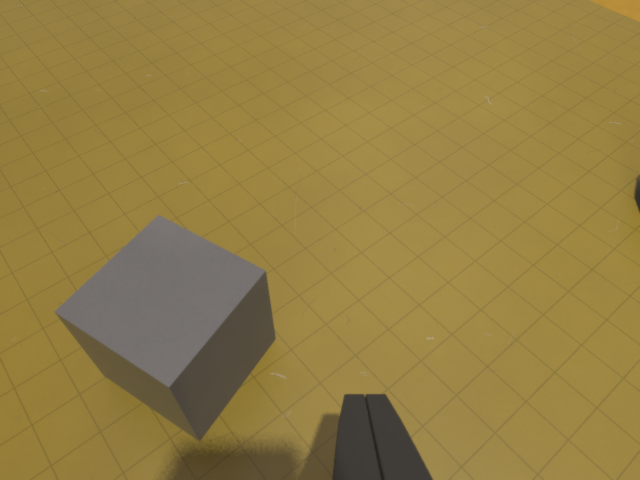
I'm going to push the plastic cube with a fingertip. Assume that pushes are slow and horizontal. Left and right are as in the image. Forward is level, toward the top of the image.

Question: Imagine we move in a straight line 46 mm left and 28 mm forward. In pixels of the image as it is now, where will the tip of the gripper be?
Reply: (180, 316)

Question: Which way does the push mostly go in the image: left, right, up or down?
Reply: left

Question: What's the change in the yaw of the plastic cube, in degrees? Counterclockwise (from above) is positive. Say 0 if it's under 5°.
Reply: 0
